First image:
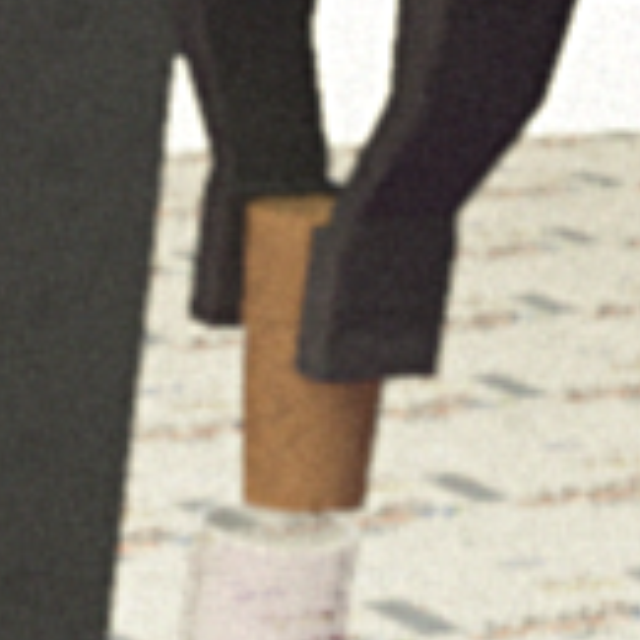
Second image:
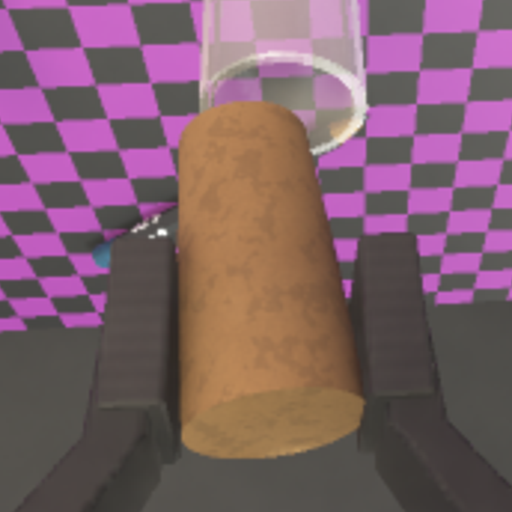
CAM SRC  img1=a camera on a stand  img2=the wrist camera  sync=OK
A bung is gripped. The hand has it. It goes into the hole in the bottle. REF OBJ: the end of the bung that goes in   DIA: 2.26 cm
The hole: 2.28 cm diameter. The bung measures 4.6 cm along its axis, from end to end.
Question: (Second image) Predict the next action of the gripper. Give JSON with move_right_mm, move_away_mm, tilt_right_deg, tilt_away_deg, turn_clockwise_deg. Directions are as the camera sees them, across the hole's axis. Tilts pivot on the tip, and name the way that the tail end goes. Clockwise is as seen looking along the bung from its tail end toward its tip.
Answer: {"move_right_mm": 6.3, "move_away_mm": -0.2, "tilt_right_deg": -6, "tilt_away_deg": 0, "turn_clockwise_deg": 0}
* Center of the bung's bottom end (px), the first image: (303, 501)
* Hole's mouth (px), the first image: (276, 524)
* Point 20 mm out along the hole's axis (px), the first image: (292, 403)
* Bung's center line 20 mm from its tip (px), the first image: (314, 375)
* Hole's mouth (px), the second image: (284, 110)
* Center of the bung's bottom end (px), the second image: (243, 141)
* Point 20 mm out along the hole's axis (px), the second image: (286, 216)
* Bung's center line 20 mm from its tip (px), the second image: (256, 251)
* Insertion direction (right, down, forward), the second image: [-0.08, -0.82, 0.57]
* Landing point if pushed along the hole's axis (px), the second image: (244, 111)
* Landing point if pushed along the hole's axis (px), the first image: (298, 537)
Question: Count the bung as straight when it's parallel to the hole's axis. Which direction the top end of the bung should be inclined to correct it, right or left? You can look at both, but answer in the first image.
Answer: It should be inclined to the right.
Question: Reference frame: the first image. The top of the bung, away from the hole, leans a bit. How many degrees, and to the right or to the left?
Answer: 3° to the left
